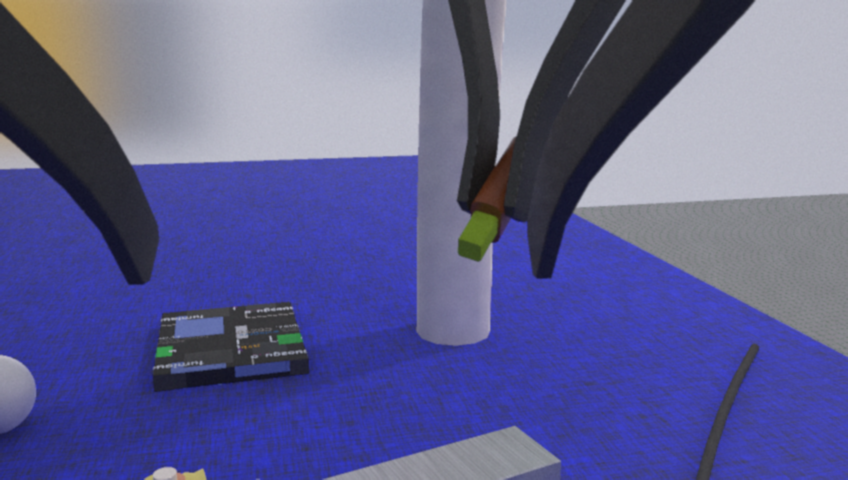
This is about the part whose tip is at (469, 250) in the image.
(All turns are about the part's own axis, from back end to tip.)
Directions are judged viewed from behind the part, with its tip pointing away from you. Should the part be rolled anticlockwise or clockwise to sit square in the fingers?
Clockwise
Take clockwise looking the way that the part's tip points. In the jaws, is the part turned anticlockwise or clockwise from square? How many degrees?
Anticlockwise, 14 degrees
